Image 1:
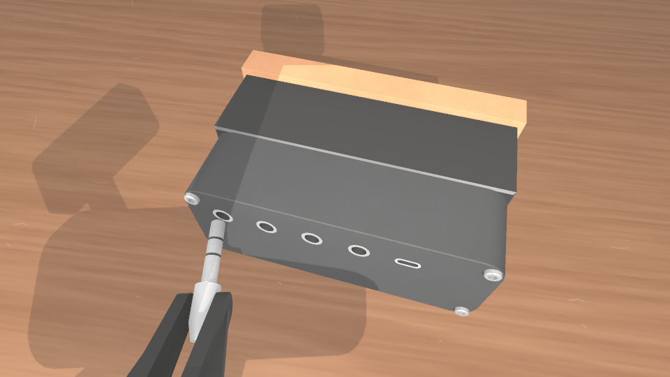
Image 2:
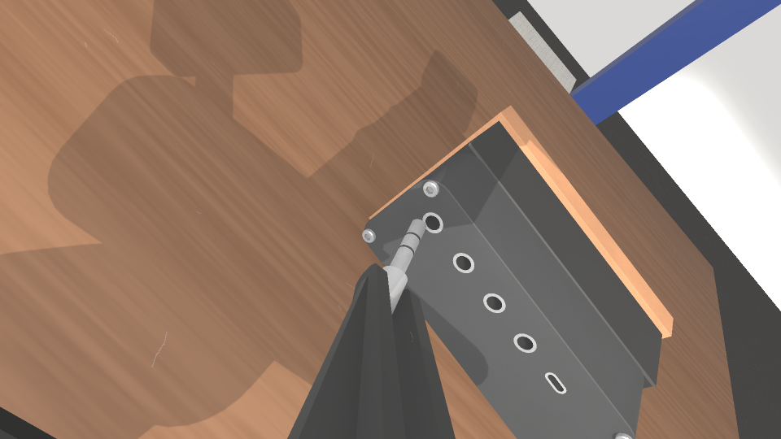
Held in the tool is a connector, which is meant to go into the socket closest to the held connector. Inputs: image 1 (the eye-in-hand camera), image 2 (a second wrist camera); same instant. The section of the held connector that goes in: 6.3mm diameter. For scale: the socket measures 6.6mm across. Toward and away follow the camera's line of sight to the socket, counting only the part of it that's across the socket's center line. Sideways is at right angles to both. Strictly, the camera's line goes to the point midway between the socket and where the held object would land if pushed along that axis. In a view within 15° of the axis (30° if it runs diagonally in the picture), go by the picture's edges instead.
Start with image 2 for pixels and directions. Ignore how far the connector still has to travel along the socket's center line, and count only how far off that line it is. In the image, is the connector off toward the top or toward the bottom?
Top
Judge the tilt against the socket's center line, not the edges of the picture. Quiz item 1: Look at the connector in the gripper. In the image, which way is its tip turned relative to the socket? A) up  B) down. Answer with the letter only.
A
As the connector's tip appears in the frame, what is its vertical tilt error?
Tip tilted up
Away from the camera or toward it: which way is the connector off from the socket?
away
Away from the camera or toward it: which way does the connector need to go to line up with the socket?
toward
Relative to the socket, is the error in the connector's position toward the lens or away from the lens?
Away from the lens
